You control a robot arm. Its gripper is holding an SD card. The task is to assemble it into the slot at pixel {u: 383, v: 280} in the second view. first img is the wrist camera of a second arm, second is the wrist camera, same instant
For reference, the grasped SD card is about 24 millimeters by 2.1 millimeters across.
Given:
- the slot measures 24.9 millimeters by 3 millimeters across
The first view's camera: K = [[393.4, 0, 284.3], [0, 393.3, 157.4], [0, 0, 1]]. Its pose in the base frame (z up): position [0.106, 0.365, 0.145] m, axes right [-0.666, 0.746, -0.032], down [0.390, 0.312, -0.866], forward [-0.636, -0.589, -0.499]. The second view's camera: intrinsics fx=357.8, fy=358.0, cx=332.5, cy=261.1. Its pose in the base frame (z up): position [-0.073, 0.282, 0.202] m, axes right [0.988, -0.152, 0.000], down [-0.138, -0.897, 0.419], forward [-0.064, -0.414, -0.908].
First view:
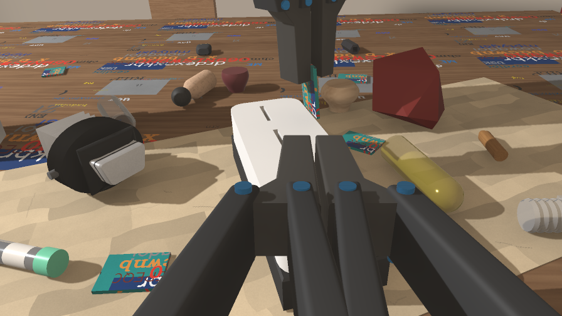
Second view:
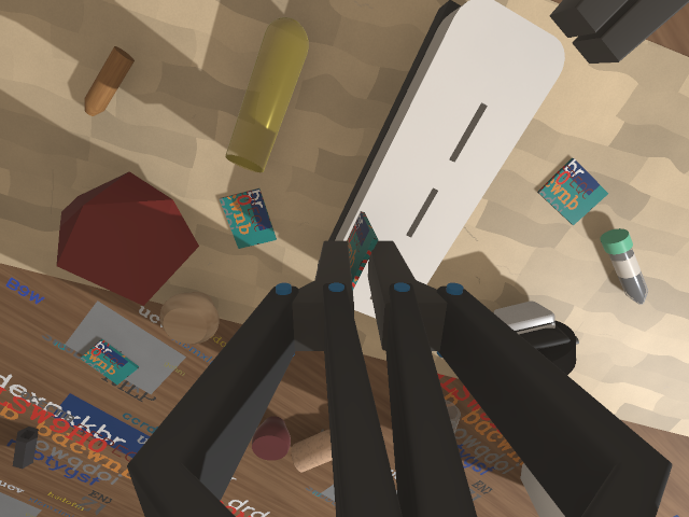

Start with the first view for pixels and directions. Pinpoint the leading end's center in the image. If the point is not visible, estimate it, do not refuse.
(311, 111)
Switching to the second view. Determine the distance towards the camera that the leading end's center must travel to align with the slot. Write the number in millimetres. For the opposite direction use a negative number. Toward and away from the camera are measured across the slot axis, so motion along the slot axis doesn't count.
-29.4
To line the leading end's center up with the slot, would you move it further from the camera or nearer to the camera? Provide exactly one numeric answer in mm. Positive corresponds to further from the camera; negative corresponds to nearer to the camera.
+29.4
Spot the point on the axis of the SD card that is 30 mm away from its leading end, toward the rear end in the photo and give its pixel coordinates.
(361, 263)
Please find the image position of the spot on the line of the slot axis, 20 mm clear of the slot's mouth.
(388, 301)
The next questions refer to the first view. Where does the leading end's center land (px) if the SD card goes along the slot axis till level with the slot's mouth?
(311, 117)
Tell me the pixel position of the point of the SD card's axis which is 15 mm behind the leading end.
(309, 89)
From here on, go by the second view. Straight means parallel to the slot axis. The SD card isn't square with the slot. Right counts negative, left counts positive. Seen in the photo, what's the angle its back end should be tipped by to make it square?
4°
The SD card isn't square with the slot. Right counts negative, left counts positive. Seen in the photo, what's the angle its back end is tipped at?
-4°
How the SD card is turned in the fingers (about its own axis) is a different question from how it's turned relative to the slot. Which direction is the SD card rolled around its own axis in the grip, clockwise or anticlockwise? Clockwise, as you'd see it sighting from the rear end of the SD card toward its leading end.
Clockwise
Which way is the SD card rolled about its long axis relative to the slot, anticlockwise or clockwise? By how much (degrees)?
Anticlockwise, 2°
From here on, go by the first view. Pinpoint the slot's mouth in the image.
(265, 113)
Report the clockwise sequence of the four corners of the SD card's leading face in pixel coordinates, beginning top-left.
(303, 104), (306, 104), (320, 118), (316, 119)
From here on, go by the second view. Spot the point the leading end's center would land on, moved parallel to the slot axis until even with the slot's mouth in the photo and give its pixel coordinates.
(351, 231)
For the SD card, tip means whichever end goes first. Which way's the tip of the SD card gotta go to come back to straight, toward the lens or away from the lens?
Away
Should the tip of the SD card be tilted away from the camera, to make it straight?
Yes
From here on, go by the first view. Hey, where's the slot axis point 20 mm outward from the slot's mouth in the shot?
(263, 83)
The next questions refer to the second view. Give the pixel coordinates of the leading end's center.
(351, 234)
